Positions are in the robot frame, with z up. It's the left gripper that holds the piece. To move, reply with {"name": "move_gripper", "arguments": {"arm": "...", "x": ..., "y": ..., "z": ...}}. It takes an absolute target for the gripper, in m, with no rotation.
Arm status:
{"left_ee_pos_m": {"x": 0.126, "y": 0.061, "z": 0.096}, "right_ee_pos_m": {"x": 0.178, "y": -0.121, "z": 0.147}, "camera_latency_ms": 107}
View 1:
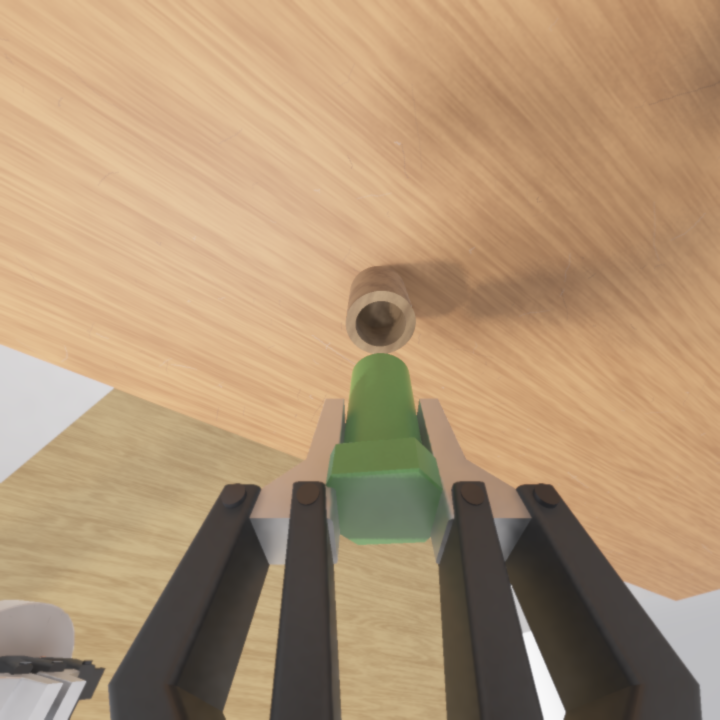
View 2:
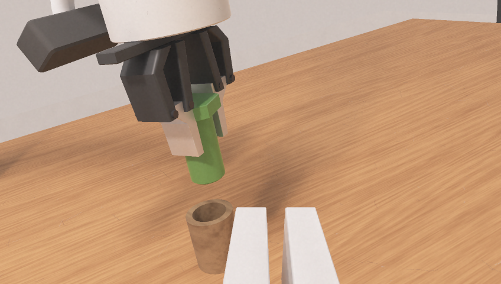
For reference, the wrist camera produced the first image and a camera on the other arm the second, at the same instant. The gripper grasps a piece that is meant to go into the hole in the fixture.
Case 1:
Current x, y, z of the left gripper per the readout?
{"x": 0.126, "y": 0.061, "z": 0.096}
